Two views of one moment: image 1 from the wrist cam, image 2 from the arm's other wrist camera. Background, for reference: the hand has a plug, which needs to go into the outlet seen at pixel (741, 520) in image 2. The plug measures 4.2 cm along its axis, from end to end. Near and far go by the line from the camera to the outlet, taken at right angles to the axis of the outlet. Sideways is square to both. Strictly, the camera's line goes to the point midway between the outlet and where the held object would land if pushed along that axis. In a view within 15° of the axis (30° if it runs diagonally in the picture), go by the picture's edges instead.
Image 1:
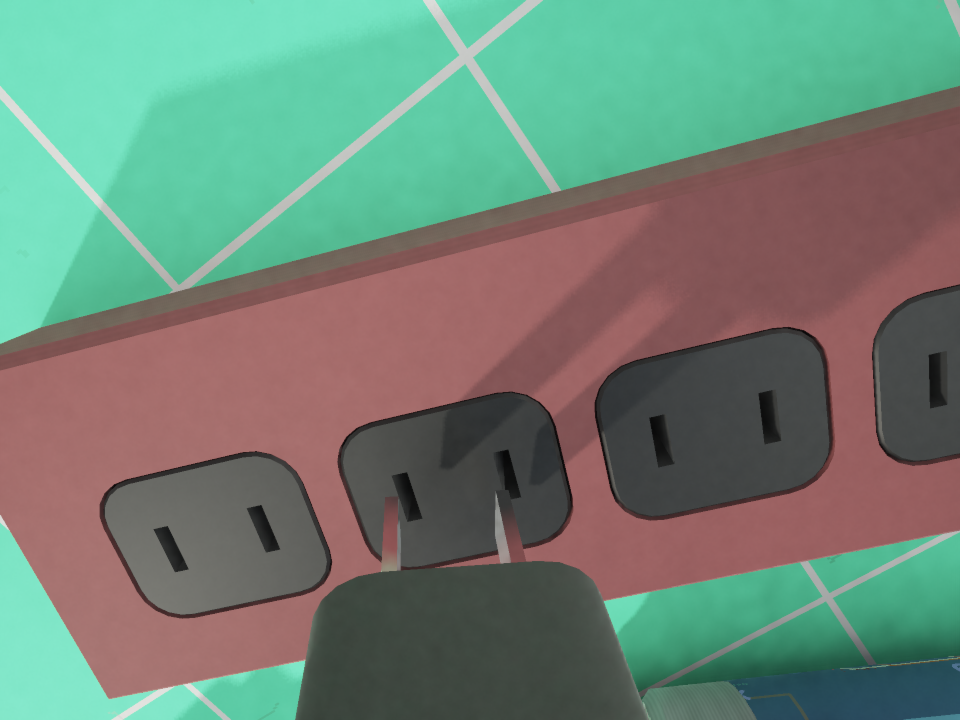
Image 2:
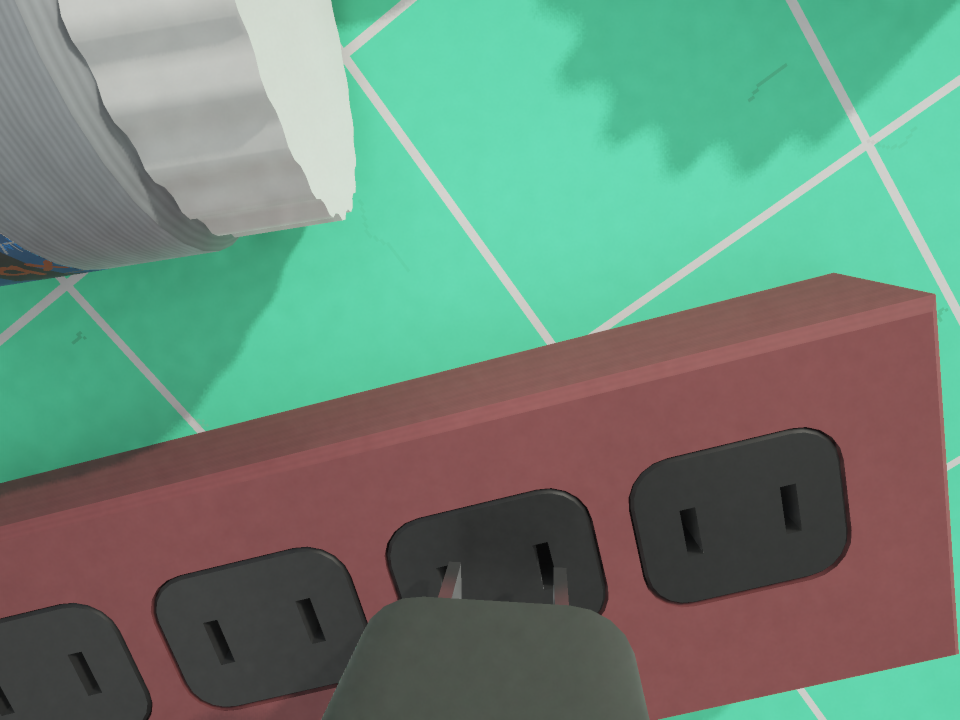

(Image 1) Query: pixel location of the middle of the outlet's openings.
(217, 539)
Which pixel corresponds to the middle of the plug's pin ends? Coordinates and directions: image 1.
(447, 513)
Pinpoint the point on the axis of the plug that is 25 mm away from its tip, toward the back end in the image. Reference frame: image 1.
(465, 705)
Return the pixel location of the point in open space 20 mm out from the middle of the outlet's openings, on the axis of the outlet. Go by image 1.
(133, 661)
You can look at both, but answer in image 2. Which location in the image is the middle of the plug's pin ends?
(507, 587)
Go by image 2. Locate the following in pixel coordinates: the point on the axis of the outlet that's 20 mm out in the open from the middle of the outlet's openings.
(828, 625)
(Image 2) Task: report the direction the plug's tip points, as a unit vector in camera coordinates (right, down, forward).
[0.10, -0.17, 0.98]
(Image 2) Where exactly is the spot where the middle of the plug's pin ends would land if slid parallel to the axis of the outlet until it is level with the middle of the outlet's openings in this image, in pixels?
(505, 568)
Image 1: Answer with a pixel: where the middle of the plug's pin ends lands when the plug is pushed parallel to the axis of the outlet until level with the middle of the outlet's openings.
(449, 495)
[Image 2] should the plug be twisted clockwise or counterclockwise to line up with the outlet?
counterclockwise
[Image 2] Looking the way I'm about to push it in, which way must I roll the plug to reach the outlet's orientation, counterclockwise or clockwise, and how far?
Counterclockwise, 14°.
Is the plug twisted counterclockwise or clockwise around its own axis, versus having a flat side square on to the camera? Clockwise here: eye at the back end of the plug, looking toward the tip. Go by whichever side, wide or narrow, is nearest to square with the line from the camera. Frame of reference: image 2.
Counterclockwise
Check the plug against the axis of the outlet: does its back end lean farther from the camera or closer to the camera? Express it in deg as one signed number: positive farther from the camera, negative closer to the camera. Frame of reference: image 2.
-7
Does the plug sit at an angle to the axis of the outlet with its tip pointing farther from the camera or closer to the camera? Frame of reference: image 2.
Farther
